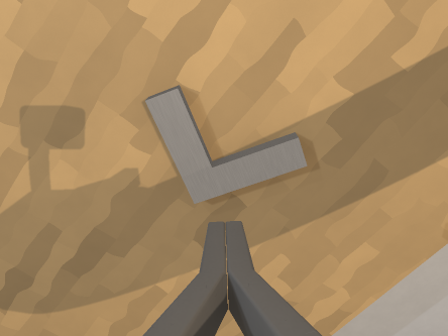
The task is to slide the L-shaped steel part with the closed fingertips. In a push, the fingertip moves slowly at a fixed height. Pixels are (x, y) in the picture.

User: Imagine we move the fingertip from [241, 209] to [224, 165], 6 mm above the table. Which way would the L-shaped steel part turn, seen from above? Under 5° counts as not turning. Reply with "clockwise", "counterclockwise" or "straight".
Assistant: straight

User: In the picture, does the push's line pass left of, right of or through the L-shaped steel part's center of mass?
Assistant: Through it

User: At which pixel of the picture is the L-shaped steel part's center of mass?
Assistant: [218, 154]

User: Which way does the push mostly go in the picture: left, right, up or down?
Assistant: up
